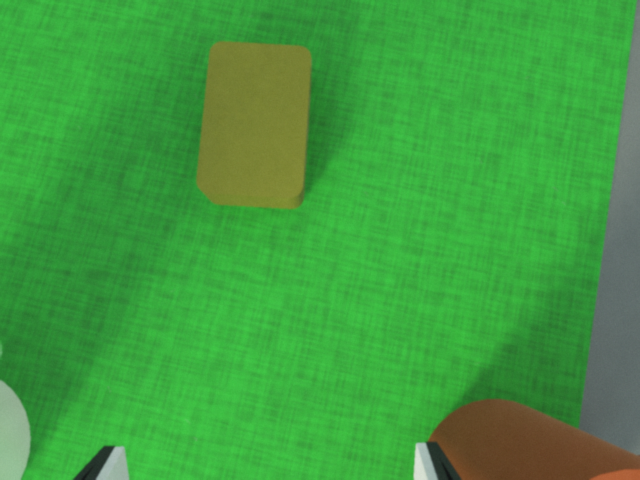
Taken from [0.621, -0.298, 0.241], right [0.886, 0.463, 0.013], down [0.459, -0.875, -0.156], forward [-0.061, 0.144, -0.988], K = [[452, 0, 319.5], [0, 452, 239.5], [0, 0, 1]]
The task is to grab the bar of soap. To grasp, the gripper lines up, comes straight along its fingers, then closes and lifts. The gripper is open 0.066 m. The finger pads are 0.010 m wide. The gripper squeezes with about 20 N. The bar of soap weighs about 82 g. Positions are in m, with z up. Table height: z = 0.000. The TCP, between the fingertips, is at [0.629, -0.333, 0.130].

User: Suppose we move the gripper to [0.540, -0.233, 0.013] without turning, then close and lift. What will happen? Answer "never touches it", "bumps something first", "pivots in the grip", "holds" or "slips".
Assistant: bumps something first

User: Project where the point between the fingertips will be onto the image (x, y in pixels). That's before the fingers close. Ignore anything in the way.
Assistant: [234, 129]

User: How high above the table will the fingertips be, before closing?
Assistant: 0.013 m

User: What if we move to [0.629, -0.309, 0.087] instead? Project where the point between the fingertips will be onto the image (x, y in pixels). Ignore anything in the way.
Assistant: [317, 351]
